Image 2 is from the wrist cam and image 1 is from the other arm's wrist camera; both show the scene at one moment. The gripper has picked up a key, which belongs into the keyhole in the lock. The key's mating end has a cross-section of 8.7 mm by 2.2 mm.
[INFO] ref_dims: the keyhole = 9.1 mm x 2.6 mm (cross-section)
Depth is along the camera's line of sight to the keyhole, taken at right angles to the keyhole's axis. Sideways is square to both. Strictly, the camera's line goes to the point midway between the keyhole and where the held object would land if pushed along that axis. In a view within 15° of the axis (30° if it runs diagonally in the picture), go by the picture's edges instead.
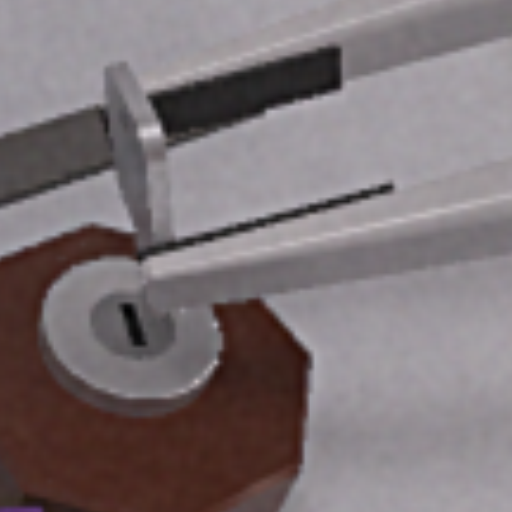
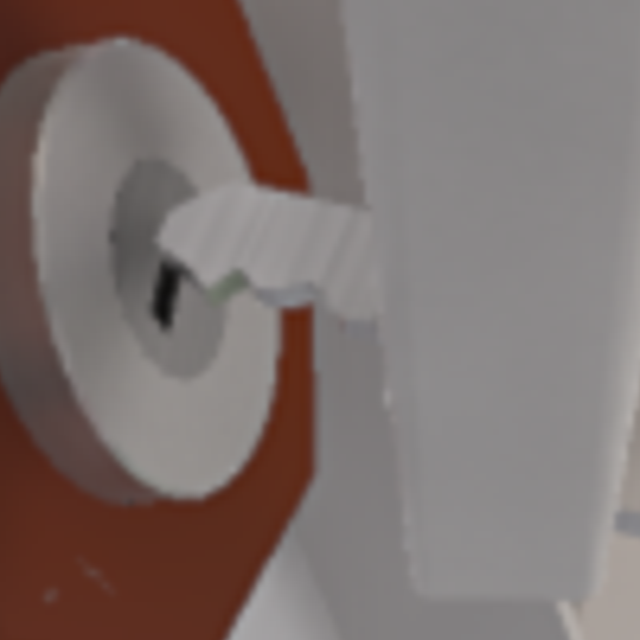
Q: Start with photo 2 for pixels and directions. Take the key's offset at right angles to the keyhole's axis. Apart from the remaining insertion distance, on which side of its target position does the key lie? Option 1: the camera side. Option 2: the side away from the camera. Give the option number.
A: 1

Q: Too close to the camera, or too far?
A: Too close.

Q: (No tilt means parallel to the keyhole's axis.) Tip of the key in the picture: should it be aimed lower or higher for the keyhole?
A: lower

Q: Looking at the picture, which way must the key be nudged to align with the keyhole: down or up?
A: Down

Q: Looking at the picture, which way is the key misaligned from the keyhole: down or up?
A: Up

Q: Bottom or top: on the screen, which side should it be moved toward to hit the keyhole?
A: bottom
